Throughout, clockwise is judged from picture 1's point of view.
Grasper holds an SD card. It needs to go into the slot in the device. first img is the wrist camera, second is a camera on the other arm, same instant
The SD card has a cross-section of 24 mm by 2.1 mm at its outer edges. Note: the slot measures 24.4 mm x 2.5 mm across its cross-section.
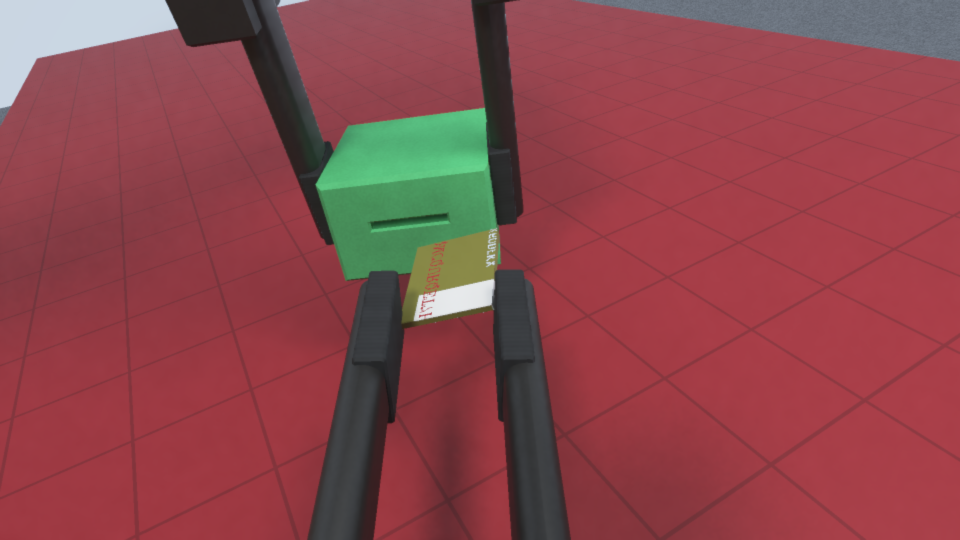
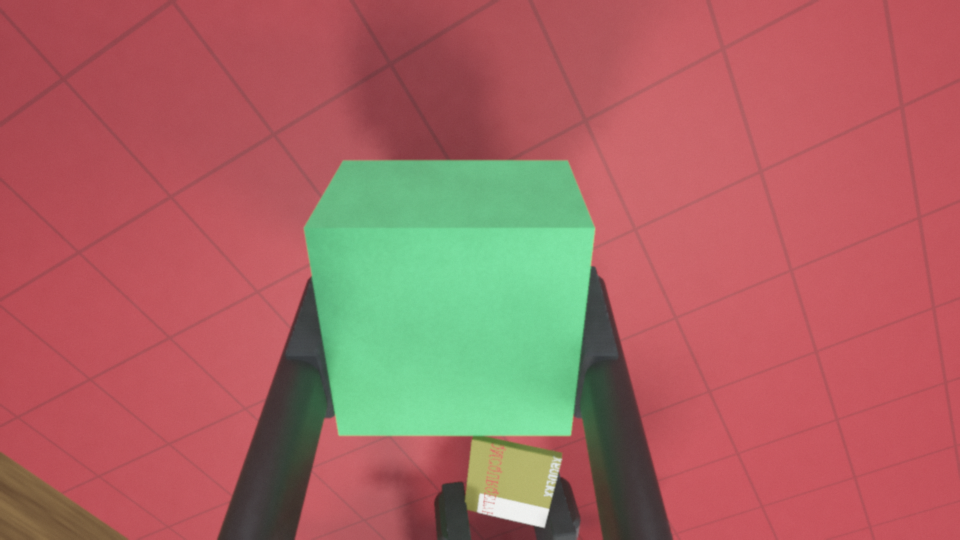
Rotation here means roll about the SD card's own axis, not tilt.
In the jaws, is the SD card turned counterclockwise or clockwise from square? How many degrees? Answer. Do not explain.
counterclockwise, 19 degrees

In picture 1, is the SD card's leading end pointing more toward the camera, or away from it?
away

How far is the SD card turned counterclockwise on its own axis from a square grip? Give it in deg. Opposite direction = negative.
+19
